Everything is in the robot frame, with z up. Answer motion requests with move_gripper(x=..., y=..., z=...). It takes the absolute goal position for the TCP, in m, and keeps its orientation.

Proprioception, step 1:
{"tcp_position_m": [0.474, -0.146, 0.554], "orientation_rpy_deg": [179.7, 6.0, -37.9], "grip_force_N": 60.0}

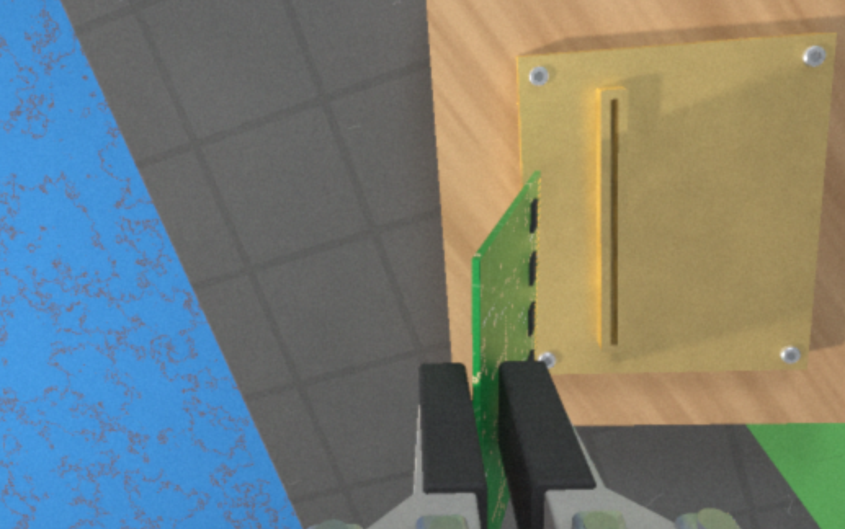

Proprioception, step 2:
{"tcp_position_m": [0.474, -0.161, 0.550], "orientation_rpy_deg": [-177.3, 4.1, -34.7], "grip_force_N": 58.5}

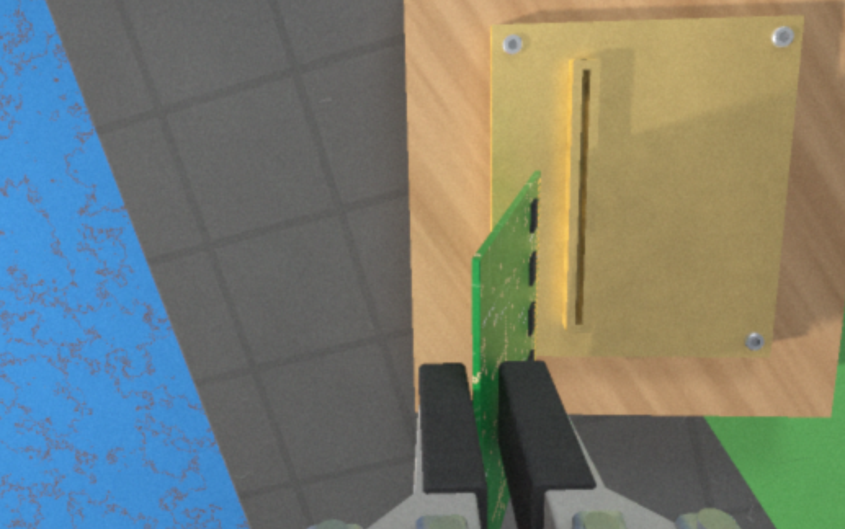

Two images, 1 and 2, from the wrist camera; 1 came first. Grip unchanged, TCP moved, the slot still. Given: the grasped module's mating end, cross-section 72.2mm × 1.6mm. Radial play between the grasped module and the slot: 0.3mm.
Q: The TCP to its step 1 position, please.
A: move_gripper(x=0.474, y=-0.146, z=0.554)
